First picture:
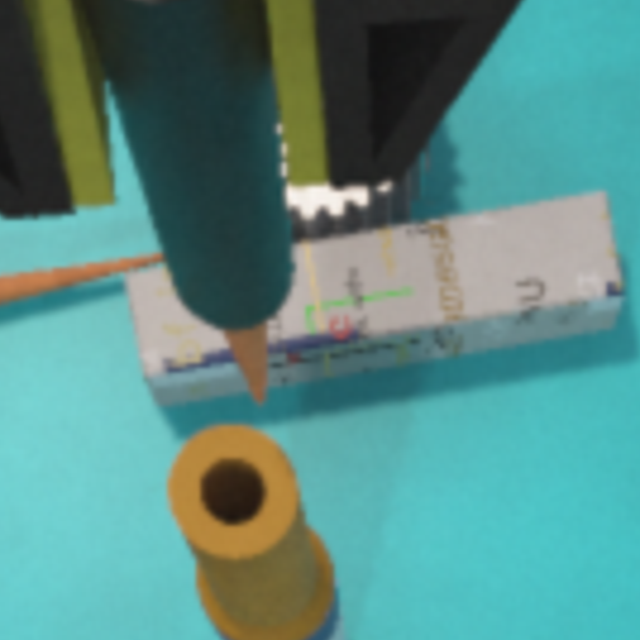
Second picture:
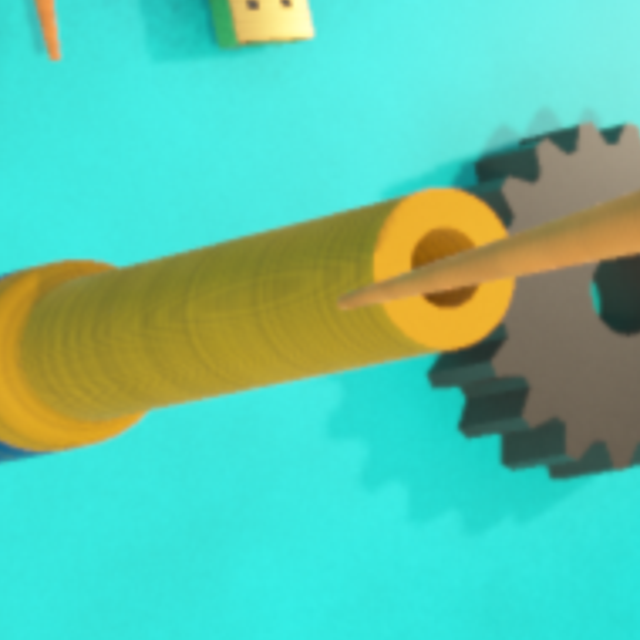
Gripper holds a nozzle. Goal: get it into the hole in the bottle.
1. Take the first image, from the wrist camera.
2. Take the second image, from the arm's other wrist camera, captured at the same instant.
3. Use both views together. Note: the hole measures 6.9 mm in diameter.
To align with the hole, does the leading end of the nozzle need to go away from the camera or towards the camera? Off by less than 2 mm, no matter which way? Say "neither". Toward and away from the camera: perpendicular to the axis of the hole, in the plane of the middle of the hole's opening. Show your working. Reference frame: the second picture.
The second picture: leading end at (343,302), hole at (447,267)
The first picture: leading end at (260,397), hole at (233,491)
Let g be the gap along the axis, d the offset away from the second picture's camera, and s the offset downward in the second picture
s ≈ 0.9 mm
In the second picture it looks -7.5 mm out along the axis: 0.64 g + 0.77 d = -7.5
In the first picture it looks 7.7 mm out along the axis: 0.22 g - 0.72 d + 0.65 s = 7.7
Solving: g = 0.1 mm, d = -9.8 mm
Final answer: away

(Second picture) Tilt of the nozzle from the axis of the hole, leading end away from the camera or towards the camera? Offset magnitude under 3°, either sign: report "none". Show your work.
If it were straight, the nozzle would be seen about 37° from end-on
It's seen about 39° from end-on
Its rear end leans 39 - 37 = 2° away from the camera, so its leading end points towards the camera
Final answer: none

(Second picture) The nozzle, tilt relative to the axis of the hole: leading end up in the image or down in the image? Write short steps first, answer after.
Leading end at (343,302)
20 mm back along its center line: (532,250)
If it were straight, that would be at (528,260)
The difference has a component of 8.7 px up in the image
At about 13.54 px/mm, that's 8.7 / 13.54 = 0.6 mm
Its rear end leans asin(0.6 / 20) = 2° that way, so its leading end points down in the image
Final answer: down

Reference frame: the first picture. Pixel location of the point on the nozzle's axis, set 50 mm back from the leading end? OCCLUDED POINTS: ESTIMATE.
(228,250)

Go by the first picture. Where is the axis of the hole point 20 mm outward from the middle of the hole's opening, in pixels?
(215,443)

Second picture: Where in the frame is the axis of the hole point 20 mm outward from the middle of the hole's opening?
(625,226)

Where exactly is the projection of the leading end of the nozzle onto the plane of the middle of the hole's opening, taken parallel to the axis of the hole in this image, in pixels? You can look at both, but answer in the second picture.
(342,302)

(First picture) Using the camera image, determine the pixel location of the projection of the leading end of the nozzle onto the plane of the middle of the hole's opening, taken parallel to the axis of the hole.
(260,397)

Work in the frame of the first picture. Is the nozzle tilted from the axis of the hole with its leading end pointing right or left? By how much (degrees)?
left, 1°
